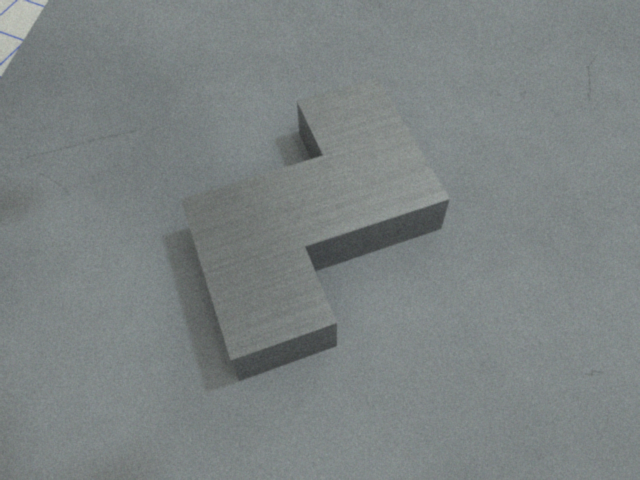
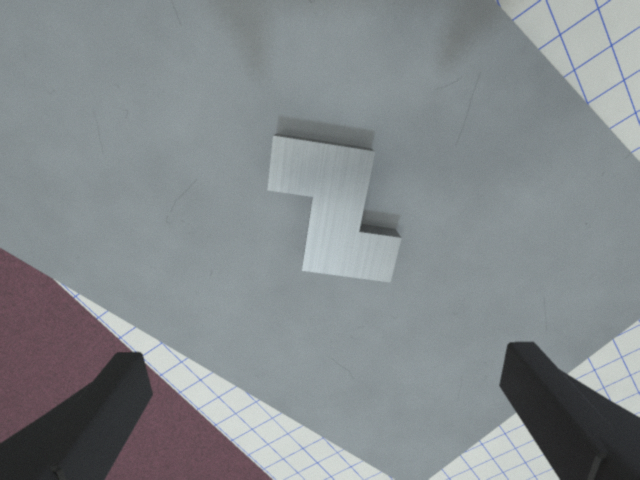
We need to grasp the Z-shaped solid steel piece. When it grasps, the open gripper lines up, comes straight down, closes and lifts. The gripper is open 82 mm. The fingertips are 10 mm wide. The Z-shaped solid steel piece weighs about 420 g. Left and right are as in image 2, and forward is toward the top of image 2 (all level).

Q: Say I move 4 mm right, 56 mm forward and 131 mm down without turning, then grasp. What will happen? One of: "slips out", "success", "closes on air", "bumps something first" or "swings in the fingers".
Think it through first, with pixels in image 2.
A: Open fingertips: (250, 110) and (406, 106)
Their height above the table: 3 mm
Way in: clear.
Between the pads: nothing. They close 7 mm to the side of it.
Answer: closes on air

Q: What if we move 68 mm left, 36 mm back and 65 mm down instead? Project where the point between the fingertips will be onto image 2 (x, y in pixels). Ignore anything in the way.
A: (167, 331)

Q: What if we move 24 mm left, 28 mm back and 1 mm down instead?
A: (232, 451)

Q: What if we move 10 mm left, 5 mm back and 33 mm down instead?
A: (292, 310)

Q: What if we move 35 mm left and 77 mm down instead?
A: (242, 245)

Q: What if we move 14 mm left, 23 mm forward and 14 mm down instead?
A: (269, 252)

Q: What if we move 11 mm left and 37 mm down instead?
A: (288, 290)

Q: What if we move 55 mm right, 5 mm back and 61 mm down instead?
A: (458, 273)
